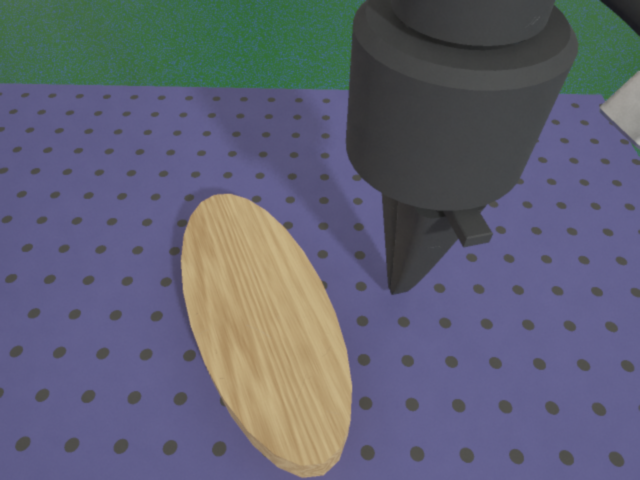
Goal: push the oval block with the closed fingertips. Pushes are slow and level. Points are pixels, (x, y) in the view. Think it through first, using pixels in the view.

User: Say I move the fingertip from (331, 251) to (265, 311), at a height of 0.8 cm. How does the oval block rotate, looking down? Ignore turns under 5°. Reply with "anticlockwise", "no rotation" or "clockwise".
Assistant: Center of mass: (260, 312)
The line of the push goes through the center of mass.
That leaves almost no lever to turn it.
Answer: no rotation
